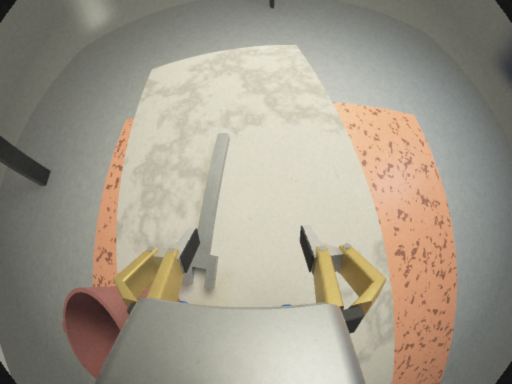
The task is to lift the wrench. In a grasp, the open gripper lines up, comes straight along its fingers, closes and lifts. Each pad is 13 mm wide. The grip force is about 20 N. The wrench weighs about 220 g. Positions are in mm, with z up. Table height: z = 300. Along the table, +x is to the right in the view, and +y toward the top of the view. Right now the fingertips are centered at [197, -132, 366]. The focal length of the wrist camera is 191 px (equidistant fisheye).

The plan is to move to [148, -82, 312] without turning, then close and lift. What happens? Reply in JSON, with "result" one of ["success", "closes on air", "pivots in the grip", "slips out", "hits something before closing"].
{"result": "success"}

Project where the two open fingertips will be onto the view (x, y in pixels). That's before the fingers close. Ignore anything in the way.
[177, 195] and [241, 193]

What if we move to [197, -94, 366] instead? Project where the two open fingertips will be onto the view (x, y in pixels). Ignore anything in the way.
[202, 187] and [296, 183]

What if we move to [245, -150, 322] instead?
[265, 261] and [341, 254]
